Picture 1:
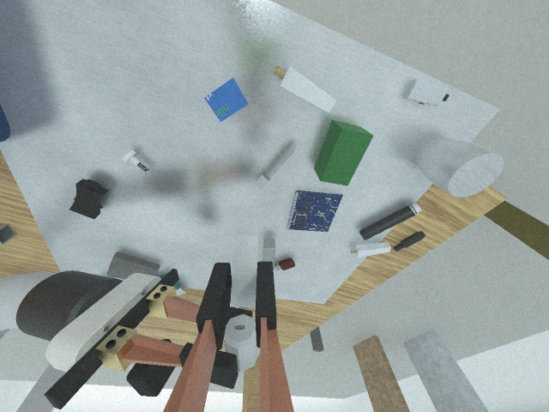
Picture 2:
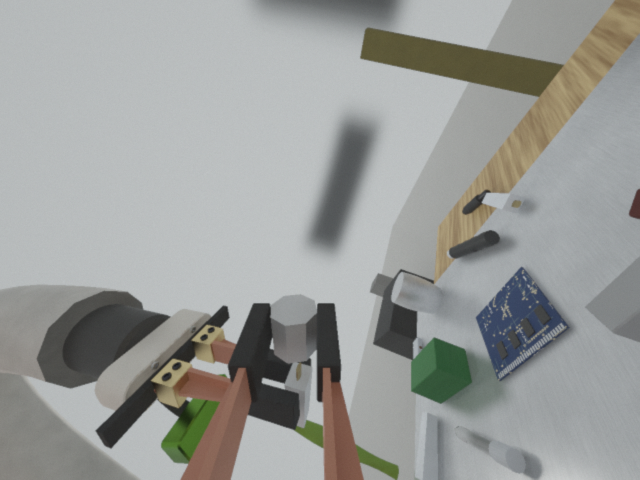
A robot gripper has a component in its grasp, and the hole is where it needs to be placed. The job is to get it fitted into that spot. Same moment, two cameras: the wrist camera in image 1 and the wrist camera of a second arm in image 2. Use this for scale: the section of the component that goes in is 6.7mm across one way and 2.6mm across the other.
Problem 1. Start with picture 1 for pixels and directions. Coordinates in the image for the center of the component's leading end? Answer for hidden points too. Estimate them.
(243, 307)
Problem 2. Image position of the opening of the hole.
(239, 327)
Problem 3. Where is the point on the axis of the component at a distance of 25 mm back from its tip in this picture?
(244, 279)
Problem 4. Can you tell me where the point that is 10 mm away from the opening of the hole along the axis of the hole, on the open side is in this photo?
(238, 317)
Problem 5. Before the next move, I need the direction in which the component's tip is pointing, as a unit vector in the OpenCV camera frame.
[-0.10, 0.90, 0.42]
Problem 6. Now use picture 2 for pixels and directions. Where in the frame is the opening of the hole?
(296, 348)
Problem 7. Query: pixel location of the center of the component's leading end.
(298, 367)
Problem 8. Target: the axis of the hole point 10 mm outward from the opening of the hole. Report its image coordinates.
(296, 361)
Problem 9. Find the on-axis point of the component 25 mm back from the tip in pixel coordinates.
(299, 390)
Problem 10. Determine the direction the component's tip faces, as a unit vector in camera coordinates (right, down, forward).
[0.02, -0.88, -0.48]
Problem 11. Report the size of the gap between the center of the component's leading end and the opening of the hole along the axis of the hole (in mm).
19 mm
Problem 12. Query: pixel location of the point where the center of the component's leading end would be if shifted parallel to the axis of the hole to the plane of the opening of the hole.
(297, 343)
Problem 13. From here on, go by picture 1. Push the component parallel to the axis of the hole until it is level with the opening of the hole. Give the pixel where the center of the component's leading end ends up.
(244, 327)
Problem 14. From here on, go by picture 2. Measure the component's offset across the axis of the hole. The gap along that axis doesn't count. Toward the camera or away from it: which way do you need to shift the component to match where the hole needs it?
Toward
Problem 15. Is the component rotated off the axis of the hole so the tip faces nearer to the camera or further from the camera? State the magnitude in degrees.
nearer, 6°
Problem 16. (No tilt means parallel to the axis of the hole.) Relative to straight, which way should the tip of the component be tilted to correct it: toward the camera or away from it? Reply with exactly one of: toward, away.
away
